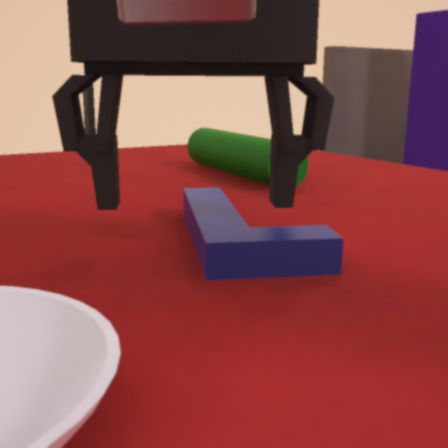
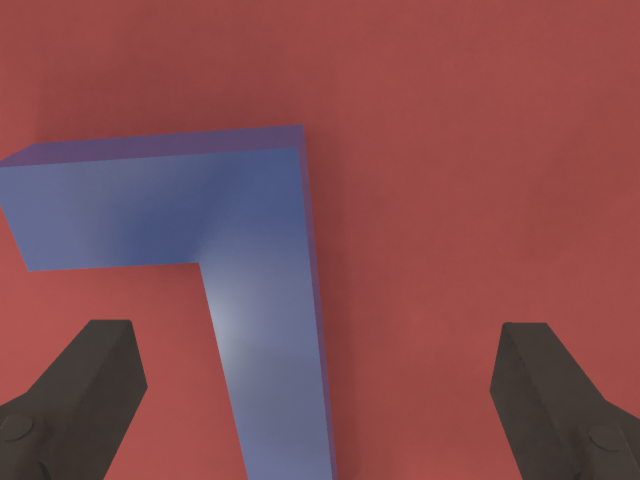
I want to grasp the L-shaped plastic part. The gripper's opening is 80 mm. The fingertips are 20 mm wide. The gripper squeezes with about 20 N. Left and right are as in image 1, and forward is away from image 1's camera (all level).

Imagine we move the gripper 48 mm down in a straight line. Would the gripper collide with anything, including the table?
Yes
